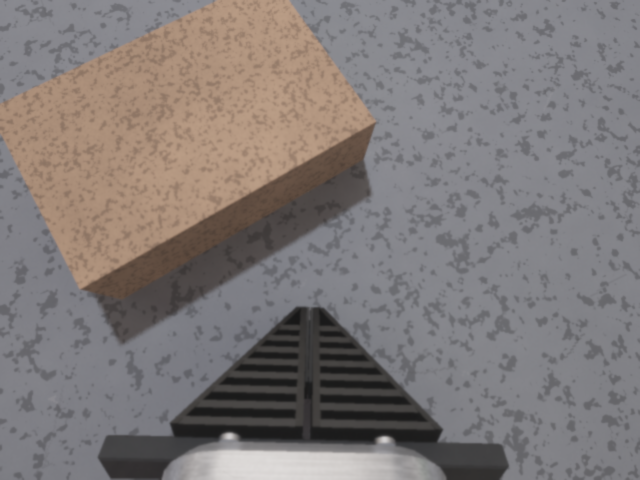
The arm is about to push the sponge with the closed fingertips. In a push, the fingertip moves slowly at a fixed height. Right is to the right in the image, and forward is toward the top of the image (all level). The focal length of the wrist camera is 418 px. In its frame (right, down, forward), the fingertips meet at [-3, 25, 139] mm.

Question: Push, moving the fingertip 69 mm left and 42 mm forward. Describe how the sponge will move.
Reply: It slides, and turns clockwise by about 30° (seen from above).
